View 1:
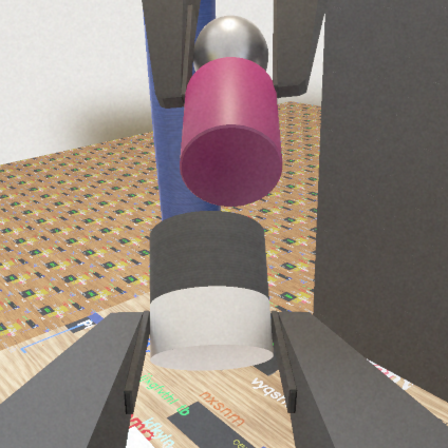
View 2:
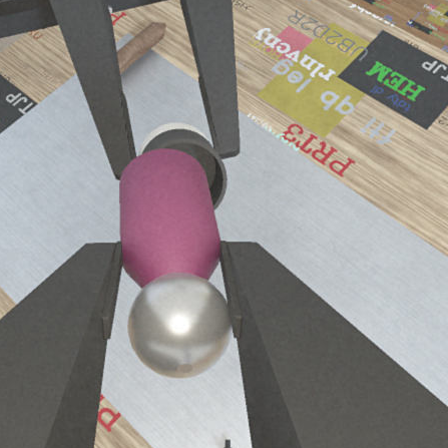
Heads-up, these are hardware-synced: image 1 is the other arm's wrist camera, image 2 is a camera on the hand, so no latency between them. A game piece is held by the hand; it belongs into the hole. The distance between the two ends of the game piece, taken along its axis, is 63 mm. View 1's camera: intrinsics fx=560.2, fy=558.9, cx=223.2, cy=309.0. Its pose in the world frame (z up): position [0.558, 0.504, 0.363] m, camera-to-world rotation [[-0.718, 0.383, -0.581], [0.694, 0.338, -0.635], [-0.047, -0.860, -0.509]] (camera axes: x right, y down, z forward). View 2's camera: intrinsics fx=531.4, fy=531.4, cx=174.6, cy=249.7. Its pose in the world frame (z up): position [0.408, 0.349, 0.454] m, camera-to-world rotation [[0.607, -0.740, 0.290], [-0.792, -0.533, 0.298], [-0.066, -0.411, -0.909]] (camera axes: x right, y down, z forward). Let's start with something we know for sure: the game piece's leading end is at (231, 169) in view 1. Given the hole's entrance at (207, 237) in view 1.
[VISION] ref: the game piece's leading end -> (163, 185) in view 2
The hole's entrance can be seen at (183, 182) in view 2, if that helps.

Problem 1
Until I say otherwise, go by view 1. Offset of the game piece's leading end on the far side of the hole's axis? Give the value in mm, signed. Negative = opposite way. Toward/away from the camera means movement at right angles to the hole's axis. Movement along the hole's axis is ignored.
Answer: -4.6
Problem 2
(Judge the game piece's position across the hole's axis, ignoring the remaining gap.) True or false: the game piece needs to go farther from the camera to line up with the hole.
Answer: True
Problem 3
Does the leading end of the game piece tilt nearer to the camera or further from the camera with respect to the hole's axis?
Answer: Nearer
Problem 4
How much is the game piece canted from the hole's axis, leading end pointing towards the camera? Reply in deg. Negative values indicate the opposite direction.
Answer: 20
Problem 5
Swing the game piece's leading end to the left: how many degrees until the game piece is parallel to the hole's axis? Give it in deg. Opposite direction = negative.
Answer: -3
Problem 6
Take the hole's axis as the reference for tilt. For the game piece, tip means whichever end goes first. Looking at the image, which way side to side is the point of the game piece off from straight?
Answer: Left
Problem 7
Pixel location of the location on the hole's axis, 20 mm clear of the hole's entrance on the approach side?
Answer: (204, 165)
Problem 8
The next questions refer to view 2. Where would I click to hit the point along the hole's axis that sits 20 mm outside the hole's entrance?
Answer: (190, 201)
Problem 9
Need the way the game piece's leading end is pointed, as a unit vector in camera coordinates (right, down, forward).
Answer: [-0.09, -0.67, 0.74]
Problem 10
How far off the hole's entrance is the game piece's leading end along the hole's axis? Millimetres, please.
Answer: 15.5 mm
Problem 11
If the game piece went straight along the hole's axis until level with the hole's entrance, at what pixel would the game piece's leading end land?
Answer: (160, 172)
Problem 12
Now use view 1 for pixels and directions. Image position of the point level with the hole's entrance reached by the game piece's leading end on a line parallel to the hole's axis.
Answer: (234, 227)
